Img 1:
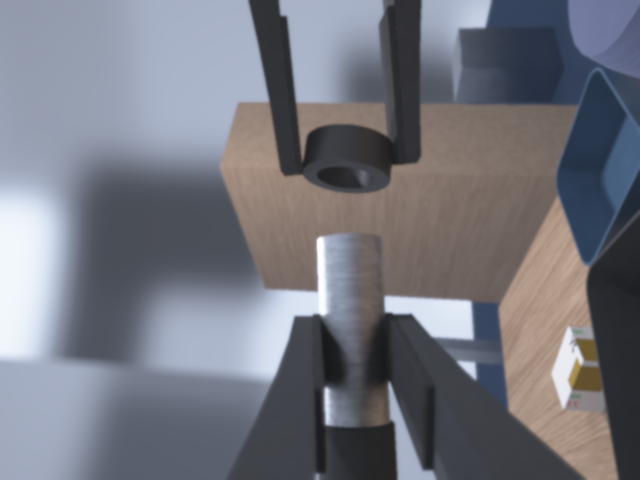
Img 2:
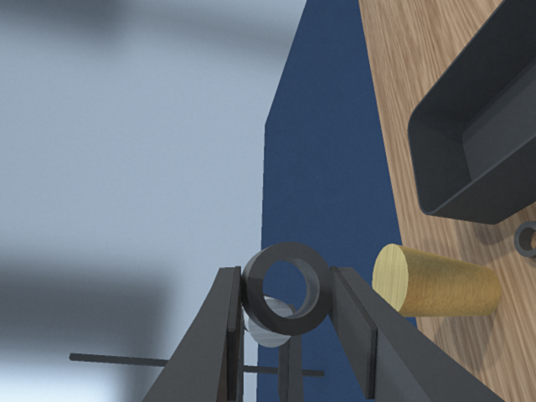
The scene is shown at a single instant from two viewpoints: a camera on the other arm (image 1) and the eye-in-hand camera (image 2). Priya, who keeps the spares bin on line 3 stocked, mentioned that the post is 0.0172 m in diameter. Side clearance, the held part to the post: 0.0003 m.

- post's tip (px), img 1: (349, 239)
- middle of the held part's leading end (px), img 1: (345, 178)
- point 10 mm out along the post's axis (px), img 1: (348, 204)
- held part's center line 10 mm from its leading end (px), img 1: (349, 148)
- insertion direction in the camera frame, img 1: [0.02, 0.98, -0.20]
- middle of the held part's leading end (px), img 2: (280, 288)
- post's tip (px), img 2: (271, 322)
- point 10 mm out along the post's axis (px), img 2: (275, 325)
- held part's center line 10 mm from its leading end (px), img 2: (290, 287)
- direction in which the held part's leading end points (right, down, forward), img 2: [-0.27, 0.23, 0.94]
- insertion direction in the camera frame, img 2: [-0.12, 0.20, 0.97]
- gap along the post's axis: 22 mm
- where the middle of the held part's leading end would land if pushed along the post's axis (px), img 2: (271, 287)
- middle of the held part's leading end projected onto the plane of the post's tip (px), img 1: (347, 248)
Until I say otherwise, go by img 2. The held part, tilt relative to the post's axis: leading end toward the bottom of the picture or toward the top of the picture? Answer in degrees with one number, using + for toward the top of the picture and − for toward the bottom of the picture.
-2
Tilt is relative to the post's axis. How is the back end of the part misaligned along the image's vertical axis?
Tilted up
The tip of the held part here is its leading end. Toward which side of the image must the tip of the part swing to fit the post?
Right
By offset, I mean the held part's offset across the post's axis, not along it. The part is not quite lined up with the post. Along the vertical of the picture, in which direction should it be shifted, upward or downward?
Downward
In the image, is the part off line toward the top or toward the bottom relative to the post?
Toward the top
